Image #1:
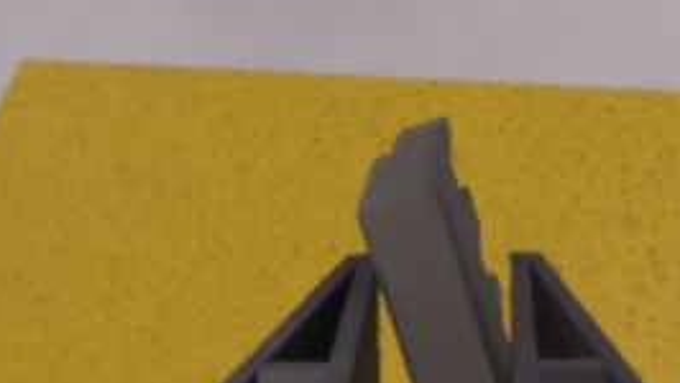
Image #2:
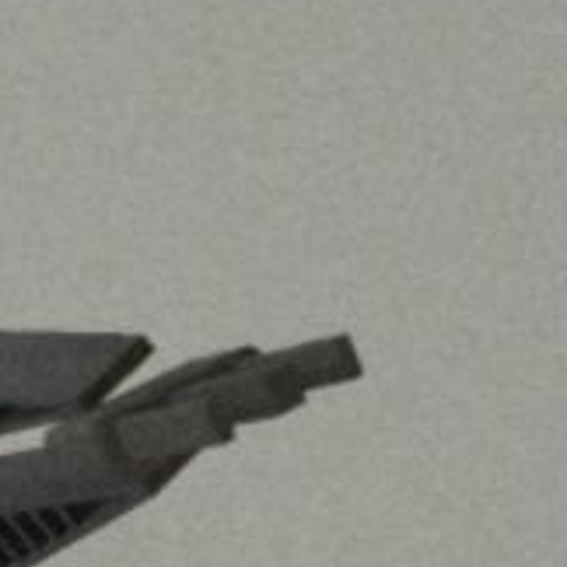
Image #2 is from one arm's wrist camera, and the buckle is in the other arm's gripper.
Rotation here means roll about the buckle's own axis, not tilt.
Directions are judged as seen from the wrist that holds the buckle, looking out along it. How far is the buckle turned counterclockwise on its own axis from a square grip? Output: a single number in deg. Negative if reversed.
17
